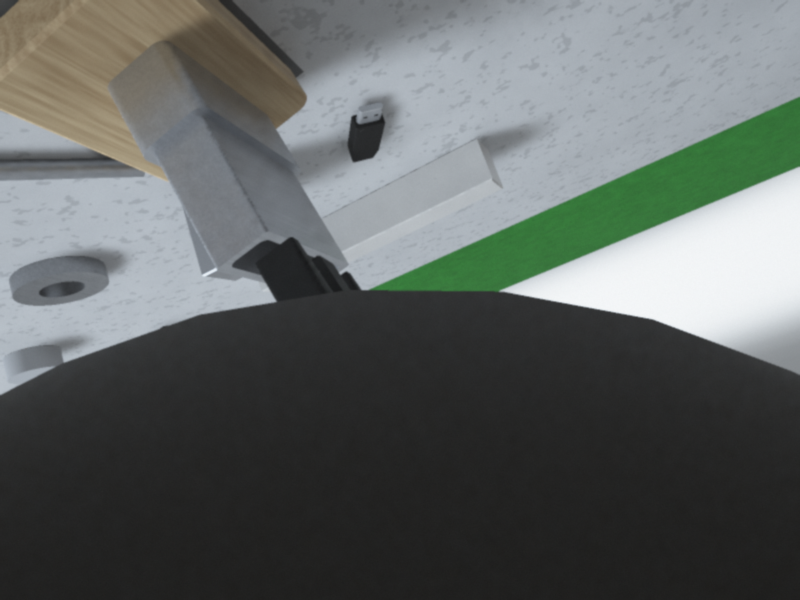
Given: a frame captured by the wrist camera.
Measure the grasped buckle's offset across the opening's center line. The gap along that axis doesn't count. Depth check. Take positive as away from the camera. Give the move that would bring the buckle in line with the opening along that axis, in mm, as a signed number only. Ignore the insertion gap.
+17.5

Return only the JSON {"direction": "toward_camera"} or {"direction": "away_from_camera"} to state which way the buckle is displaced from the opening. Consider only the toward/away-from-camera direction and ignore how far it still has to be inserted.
{"direction": "toward_camera"}

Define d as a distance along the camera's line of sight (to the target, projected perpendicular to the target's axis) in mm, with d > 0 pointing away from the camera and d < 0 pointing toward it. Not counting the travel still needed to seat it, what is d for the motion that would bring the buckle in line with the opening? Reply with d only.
17.5

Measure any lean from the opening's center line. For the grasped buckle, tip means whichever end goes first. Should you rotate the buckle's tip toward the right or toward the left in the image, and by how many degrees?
Toward the right, 2°

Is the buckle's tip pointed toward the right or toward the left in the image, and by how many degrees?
Toward the left, 2°

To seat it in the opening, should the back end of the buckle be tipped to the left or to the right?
left

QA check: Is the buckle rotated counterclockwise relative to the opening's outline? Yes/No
No

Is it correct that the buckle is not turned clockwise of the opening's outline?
No
